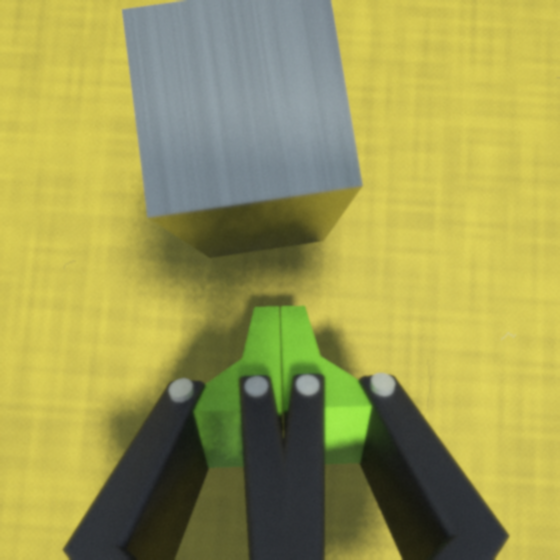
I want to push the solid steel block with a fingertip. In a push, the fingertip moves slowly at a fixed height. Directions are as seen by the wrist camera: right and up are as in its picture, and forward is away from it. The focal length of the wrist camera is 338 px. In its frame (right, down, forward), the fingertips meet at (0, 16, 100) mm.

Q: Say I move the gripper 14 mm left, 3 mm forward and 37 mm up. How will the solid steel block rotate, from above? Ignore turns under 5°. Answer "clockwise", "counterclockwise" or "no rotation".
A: clockwise
